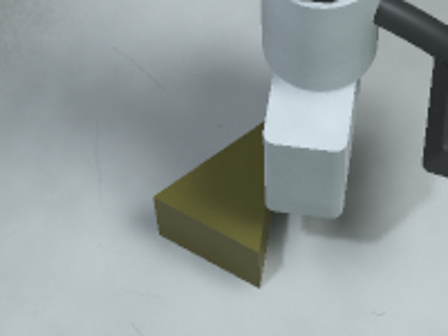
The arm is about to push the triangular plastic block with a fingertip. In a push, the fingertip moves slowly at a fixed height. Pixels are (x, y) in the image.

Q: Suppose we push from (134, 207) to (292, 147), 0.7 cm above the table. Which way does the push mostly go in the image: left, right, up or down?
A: right

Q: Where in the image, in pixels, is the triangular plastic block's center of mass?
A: (233, 204)

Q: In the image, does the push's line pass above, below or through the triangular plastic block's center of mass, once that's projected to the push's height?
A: Above it

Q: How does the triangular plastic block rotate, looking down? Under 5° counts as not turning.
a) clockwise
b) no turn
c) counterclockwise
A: a
